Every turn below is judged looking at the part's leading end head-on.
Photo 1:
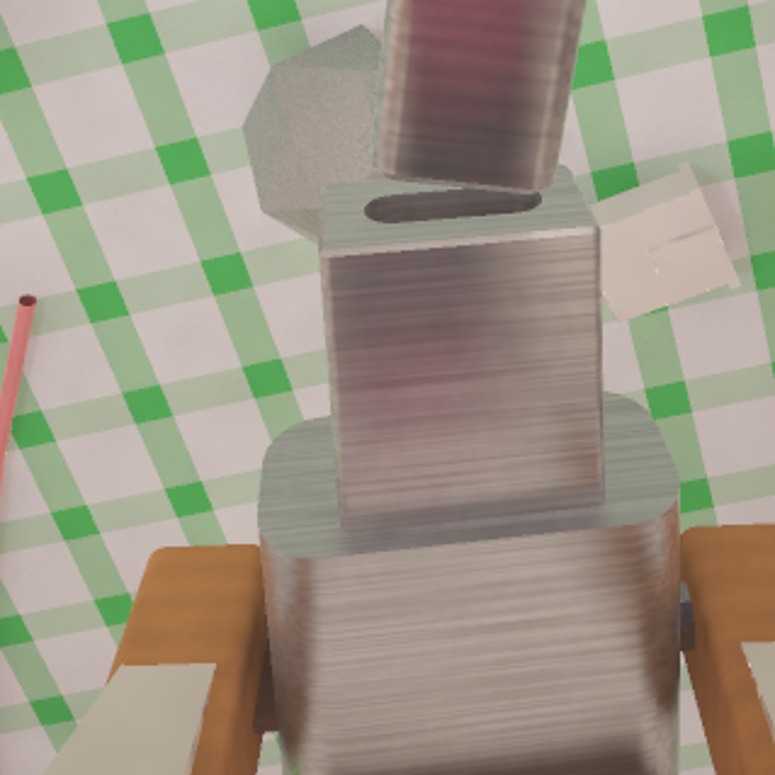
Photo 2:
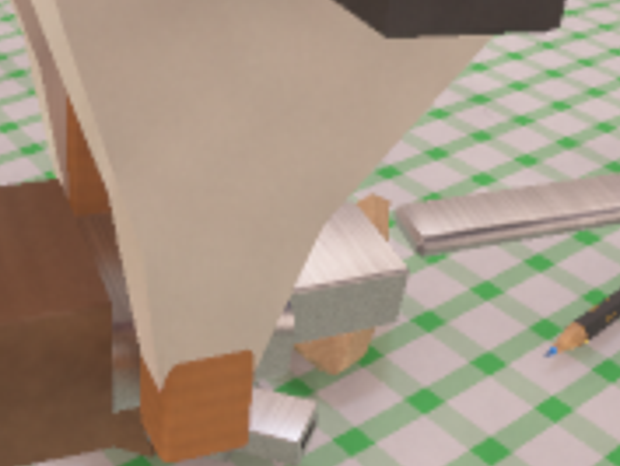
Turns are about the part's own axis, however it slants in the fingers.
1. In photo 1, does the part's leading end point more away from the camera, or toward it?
toward
